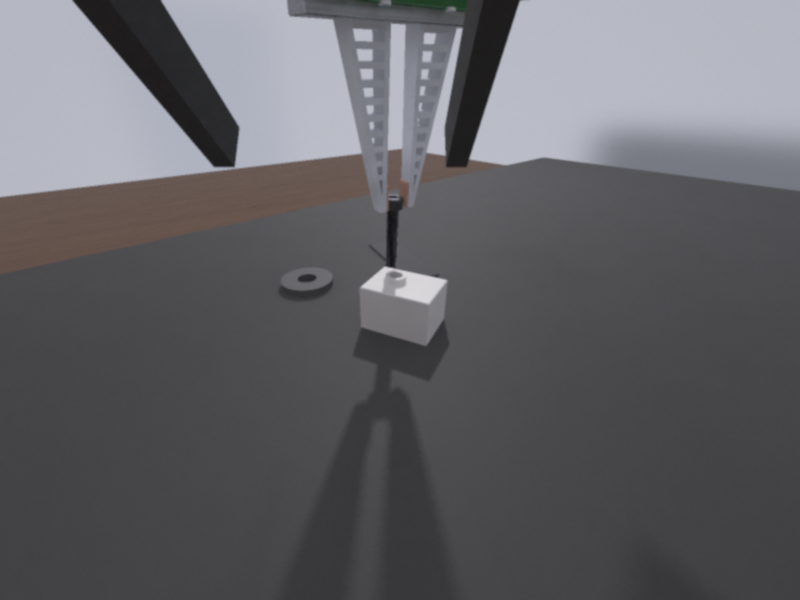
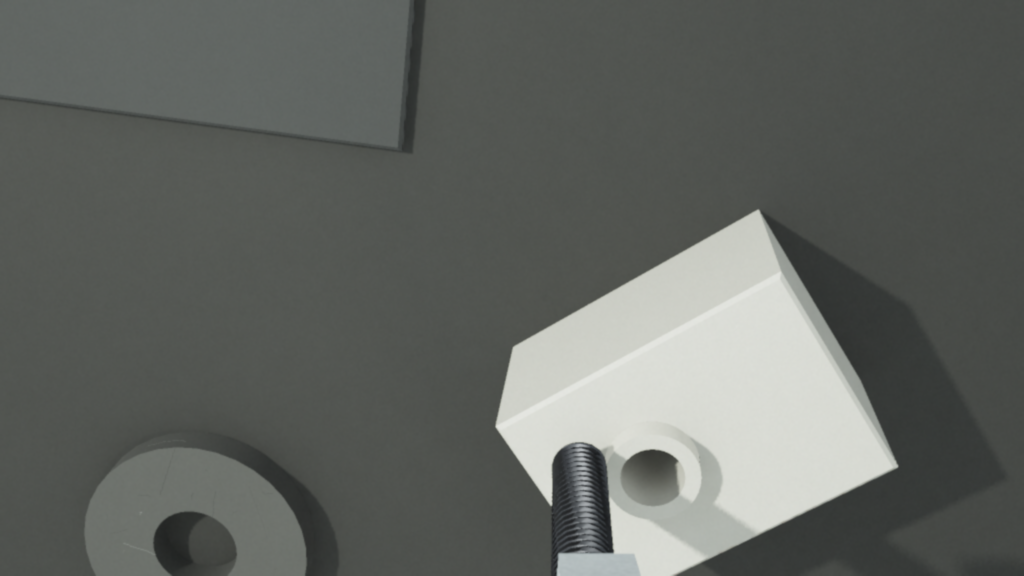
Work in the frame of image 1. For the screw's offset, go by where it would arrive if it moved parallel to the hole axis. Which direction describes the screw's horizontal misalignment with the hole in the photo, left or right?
Left

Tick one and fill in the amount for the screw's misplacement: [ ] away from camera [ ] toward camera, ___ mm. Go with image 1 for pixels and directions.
Away from camera, 10.3 mm

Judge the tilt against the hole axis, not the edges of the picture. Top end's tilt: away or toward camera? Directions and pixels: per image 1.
toward

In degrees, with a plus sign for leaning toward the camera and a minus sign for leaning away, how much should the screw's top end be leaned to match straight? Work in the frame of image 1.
-3°

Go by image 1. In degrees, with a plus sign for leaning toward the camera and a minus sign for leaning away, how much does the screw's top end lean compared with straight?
+3°
